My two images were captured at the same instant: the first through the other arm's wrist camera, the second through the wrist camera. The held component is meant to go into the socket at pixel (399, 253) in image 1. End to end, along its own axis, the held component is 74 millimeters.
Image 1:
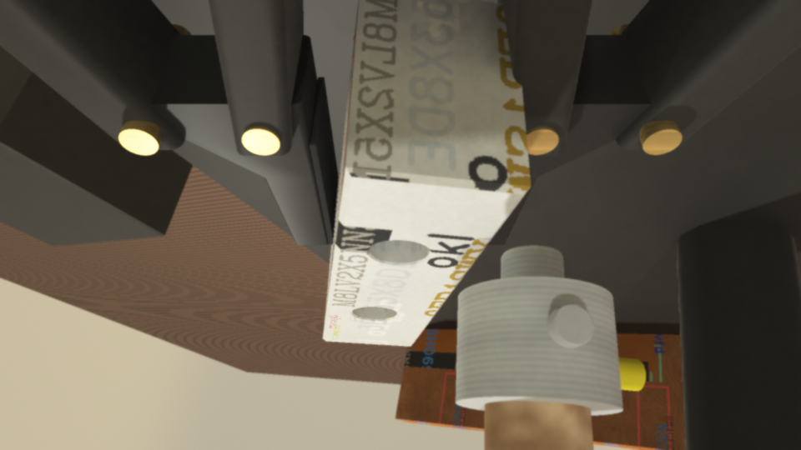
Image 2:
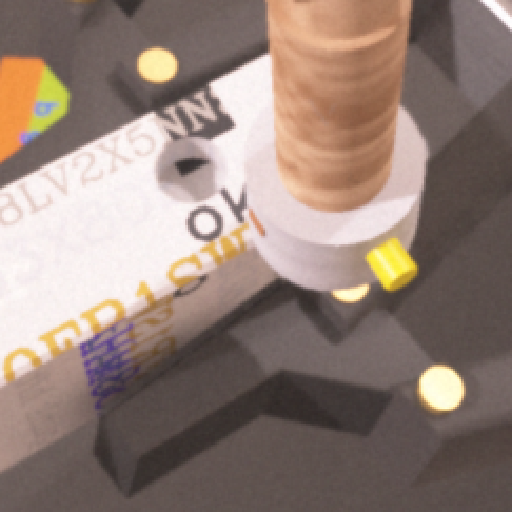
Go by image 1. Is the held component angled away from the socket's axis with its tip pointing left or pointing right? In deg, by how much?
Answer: 3° right

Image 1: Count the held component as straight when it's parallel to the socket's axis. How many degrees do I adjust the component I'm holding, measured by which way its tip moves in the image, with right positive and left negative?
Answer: -3°

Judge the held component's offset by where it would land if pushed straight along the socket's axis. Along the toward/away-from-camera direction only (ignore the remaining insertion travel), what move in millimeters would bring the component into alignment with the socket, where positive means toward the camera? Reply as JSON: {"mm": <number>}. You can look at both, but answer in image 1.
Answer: {"mm": -4.3}

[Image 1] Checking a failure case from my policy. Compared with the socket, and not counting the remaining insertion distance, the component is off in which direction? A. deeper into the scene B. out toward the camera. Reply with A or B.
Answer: B

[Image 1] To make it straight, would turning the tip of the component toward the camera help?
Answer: No

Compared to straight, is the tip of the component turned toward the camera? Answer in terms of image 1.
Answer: Yes
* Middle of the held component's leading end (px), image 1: x=531, y=256
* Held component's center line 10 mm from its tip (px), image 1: x=534, y=343
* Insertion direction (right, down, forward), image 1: [0.02, -0.90, 0.44]
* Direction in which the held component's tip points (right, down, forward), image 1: [0.06, -0.91, 0.40]
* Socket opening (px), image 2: x=191, y=168
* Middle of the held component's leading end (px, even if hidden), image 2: x=331, y=231
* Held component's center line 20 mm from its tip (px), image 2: x=334, y=142
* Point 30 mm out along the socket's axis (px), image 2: x=187, y=21
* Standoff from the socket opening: 2.5 mm
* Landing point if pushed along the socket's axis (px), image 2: x=330, y=240
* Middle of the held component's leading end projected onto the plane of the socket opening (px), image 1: x=530, y=236

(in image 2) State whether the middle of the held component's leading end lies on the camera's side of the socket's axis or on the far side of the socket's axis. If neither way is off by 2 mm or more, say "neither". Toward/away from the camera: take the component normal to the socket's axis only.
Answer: Camera's side

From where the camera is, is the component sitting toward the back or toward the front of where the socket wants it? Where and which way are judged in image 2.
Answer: front
